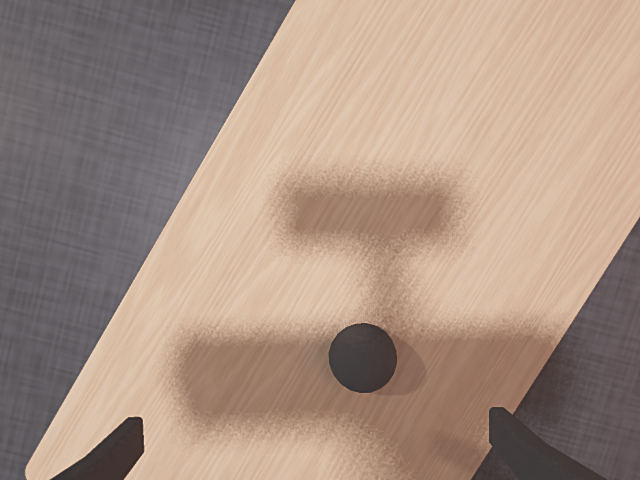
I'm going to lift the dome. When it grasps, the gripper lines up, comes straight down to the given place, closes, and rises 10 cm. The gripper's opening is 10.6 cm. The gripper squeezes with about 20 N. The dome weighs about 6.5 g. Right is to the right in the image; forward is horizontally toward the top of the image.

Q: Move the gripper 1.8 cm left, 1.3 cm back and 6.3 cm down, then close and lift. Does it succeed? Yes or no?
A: No

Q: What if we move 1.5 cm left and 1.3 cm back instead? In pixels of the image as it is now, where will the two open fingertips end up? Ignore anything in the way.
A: (95, 478) and (439, 468)
